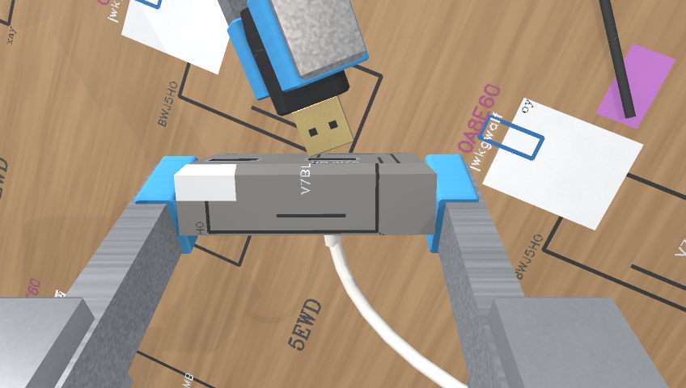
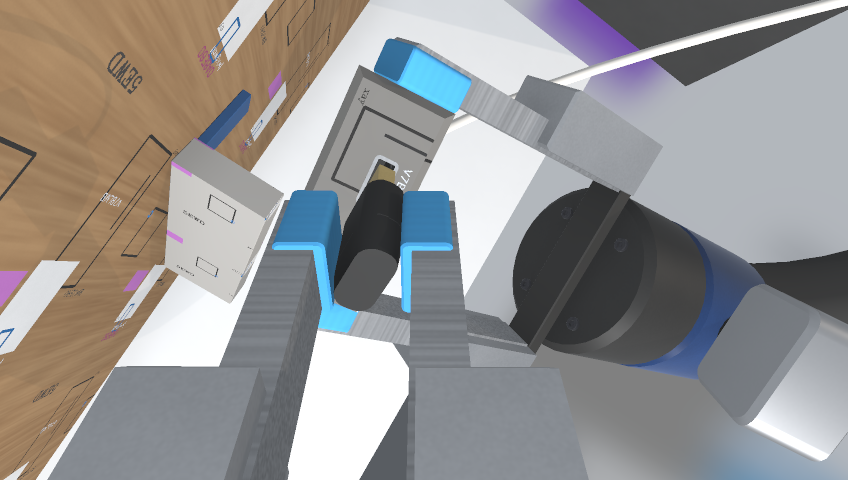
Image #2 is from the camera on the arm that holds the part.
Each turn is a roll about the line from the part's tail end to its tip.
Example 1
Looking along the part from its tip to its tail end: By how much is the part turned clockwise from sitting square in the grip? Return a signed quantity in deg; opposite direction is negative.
-29
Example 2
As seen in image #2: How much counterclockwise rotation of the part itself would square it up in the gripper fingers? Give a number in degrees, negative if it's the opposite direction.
29
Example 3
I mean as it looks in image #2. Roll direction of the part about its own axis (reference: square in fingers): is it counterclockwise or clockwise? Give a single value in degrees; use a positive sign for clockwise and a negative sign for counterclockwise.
29
